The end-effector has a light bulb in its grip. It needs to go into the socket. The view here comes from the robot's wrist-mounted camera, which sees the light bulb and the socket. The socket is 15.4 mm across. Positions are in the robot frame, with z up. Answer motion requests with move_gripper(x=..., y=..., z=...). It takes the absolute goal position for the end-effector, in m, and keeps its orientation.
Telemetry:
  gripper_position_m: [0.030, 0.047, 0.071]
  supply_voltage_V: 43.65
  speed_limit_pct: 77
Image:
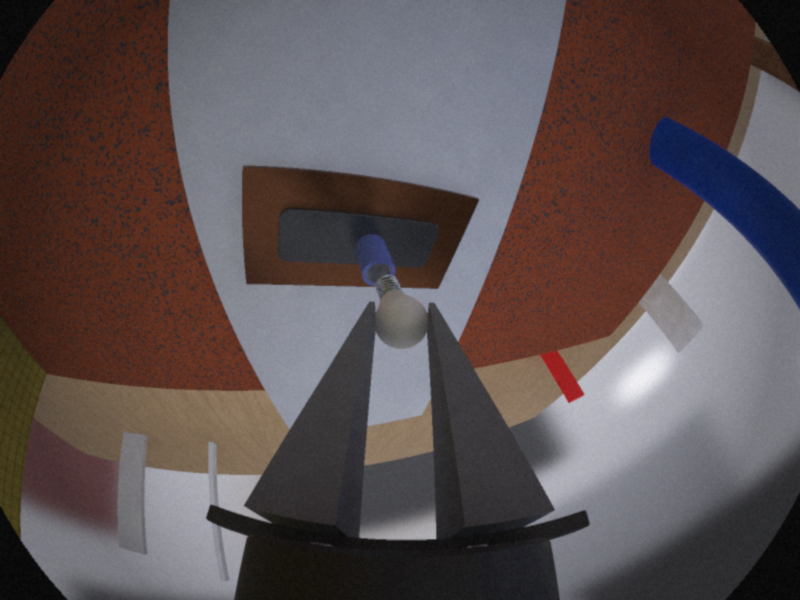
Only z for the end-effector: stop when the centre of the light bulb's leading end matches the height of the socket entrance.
move_gripper(x=0.030, y=0.047, z=0.062)
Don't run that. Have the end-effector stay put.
move_gripper(x=0.030, y=0.047, z=0.071)
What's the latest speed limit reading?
77%
